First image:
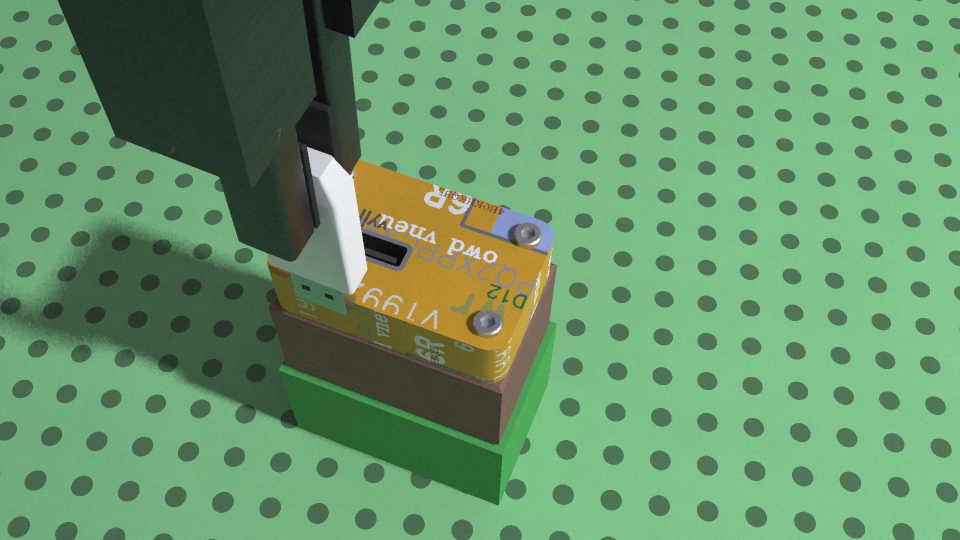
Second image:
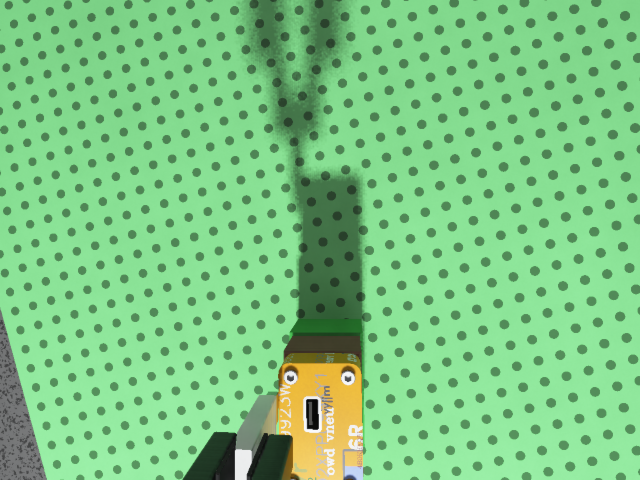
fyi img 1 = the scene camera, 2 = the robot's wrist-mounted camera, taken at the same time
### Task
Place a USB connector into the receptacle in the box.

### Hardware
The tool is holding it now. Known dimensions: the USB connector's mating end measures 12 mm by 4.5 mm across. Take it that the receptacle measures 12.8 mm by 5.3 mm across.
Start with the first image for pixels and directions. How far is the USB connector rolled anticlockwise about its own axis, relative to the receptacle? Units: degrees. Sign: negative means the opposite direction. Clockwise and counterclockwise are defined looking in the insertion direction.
-1
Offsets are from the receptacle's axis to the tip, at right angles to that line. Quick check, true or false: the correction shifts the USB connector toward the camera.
False
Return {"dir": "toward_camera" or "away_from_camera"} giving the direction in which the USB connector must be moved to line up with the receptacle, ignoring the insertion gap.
{"dir": "away_from_camera"}
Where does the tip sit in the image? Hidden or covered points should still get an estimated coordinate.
[326, 297]
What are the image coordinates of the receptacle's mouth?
[376, 248]
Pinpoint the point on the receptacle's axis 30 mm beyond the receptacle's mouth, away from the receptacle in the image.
[365, 163]
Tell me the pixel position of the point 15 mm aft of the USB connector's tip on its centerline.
[317, 258]
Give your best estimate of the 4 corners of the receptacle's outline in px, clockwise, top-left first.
[355, 230], [408, 248], [398, 267], [345, 248]
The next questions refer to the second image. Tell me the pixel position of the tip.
[273, 405]
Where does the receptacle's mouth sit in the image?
[312, 414]
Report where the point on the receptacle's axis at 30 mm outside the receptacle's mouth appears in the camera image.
[304, 452]
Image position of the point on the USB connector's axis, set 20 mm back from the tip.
[262, 428]
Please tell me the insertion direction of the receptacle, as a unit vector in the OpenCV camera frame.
[0.07, 0.00, 1.00]
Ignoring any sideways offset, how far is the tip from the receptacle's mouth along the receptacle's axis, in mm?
1.8 mm
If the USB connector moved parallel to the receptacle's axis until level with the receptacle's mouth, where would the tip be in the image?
[274, 404]
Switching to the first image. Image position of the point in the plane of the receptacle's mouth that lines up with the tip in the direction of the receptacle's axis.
[327, 302]
